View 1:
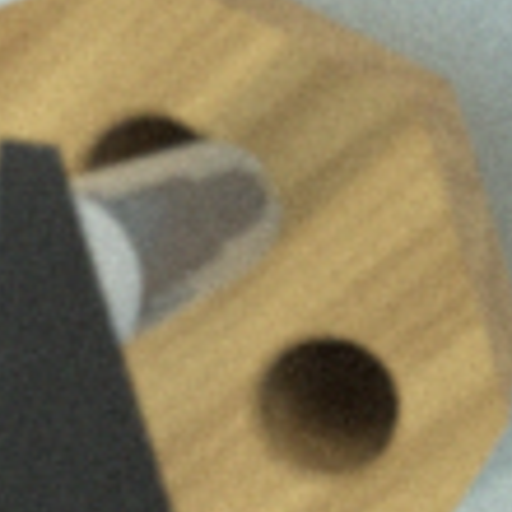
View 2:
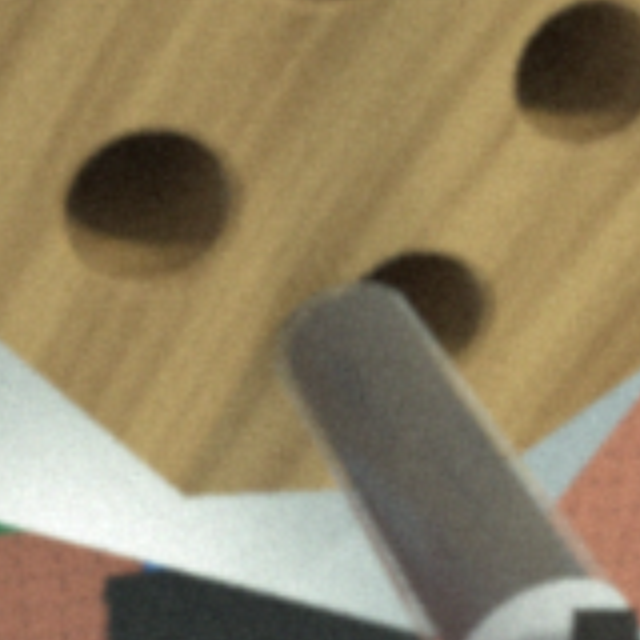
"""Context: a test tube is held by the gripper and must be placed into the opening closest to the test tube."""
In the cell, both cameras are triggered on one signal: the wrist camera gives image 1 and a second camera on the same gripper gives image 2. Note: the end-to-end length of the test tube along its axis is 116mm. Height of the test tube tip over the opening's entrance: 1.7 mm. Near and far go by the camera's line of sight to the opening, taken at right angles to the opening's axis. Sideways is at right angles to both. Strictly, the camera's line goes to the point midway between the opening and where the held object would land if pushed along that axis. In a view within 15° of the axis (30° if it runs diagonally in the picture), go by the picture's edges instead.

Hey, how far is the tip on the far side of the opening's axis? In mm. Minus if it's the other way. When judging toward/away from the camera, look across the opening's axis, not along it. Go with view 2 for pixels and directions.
-4.1
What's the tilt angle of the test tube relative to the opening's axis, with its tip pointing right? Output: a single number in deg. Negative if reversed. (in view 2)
-2
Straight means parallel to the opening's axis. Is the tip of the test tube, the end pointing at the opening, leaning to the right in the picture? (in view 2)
No
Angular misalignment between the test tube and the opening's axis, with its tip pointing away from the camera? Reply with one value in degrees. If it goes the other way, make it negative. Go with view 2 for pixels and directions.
-1
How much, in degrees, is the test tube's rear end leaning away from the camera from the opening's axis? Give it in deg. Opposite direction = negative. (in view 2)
1
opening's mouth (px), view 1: (149, 186)
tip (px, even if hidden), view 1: (215, 209)
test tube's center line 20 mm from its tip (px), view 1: (168, 230)
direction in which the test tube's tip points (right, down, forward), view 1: [0.40, -0.08, 0.91]
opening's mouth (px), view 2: (414, 322)
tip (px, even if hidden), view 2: (343, 342)
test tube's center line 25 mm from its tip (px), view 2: (416, 456)
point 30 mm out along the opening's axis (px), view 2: (501, 459)
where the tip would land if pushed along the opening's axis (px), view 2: (339, 335)
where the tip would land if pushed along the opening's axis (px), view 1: (217, 207)
